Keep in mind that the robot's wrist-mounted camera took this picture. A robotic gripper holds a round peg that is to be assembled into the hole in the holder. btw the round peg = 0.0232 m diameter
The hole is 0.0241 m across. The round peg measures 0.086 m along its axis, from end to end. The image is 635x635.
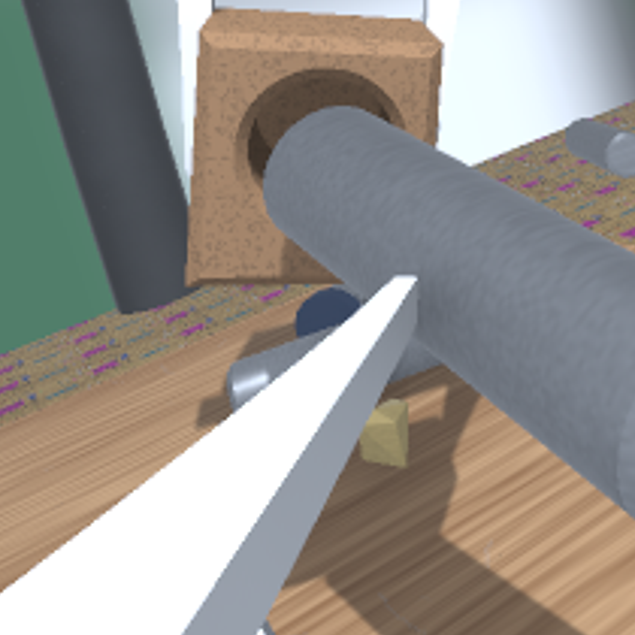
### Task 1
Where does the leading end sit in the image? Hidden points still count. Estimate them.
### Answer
(326, 171)
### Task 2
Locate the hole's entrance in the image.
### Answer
(323, 151)
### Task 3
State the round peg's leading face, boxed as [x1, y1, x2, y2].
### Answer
[270, 114, 378, 227]
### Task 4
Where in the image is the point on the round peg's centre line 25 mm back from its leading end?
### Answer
(405, 223)
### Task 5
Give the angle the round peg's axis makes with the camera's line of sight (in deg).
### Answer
33
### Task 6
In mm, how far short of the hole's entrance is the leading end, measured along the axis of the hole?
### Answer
Hard to tell from nearly end-on: roughly 0 to 16 mm. A side view would settle it.
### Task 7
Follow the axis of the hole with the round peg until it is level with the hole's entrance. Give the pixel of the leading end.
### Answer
(325, 165)
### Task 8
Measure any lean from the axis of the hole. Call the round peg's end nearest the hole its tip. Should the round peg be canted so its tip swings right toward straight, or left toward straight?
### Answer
Right
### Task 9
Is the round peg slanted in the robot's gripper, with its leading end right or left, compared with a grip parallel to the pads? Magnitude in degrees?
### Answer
42° left
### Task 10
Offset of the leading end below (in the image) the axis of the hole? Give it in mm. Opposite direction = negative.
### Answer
2.4
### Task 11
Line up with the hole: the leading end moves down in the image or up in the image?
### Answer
up
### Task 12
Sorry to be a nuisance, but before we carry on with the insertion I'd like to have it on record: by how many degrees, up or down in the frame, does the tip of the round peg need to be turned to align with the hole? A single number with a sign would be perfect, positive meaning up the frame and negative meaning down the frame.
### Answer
-6°
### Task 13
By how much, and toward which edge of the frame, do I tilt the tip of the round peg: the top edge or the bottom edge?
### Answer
6° toward the bottom edge
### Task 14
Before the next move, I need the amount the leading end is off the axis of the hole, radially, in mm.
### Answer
2.4
